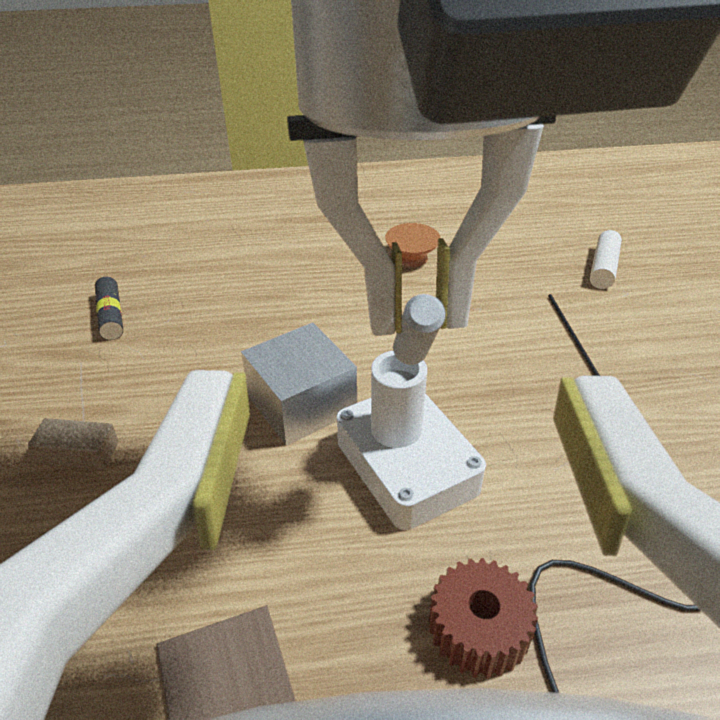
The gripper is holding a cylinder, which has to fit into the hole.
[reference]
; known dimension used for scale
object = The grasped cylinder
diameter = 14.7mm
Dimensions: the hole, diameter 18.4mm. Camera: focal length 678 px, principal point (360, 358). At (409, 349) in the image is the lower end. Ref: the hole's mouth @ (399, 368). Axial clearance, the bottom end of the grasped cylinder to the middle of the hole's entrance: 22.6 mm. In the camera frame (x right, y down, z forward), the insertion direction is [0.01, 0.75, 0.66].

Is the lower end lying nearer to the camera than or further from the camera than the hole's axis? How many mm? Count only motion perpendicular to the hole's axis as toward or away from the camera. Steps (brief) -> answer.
Lower end at (409, 349), hole at (399, 368)
Gap along the axis ≈ 22.6 mm
Pushed straight in, it lands at (407, 388)
Its miss has a component of 20.4 px nearer to the camera
Scale that way ≈ 1.55 px/mm
Offset = 20.4 / 1.55 = 13.2 mm
Answer: Nearer, 13.2 mm

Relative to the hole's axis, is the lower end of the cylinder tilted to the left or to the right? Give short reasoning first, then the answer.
Lower end at (409, 349)
30 mm back along its center line: (420, 323)
If it were straight, that would be at (413, 290)
The difference has a component of 8.5 px to the right
At about 2.67 px/mm, that's 8.5 / 2.67 = 3.2 mm
Its back end leans asin(3.2 / 30) = 6° that way, so its lower end points to the left
Answer: Left

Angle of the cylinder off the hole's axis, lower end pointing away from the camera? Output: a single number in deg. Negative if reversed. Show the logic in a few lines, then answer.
If it were straight, the cylinder would be seen about 49° from end-on
It's seen about 20° from end-on
Its back end leans 49 - 20 = 29° nearer to the camera, so its lower end points further from the camera
Answer: +29
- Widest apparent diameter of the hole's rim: 41 px
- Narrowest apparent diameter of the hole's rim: 27 px
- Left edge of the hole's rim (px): (378, 367)
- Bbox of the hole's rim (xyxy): [378, 354, 419, 382]
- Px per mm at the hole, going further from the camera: 1.5
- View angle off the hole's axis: 48°
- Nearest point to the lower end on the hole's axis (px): (400, 329)
